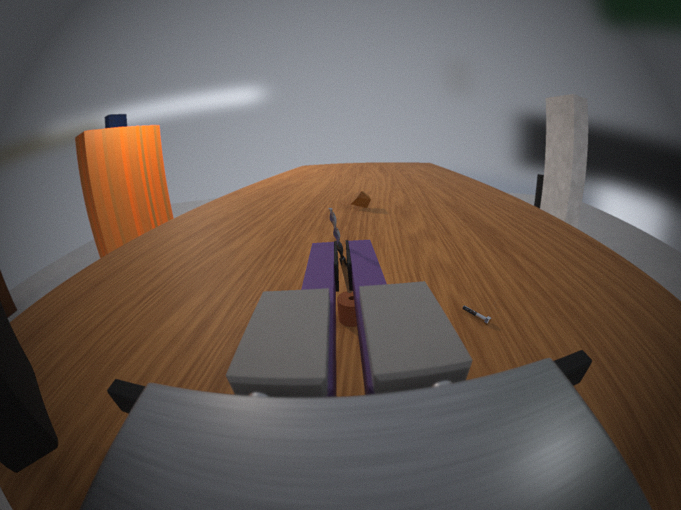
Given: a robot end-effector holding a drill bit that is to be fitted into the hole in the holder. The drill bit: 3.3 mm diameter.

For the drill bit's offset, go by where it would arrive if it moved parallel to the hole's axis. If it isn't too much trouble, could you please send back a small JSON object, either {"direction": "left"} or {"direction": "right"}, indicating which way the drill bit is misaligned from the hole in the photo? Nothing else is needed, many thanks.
{"direction": "left"}
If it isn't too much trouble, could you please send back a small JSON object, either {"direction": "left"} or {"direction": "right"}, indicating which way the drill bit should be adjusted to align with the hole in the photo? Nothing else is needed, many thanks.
{"direction": "right"}
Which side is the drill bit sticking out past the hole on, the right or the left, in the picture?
left
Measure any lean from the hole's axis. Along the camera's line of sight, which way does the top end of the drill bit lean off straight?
Toward the camera
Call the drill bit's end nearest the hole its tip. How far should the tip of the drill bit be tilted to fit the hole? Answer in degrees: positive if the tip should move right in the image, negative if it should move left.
-9°
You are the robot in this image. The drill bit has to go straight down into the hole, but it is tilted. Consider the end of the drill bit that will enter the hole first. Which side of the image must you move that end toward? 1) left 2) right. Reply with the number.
1
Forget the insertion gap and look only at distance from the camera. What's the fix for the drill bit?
Move it away from the camera.
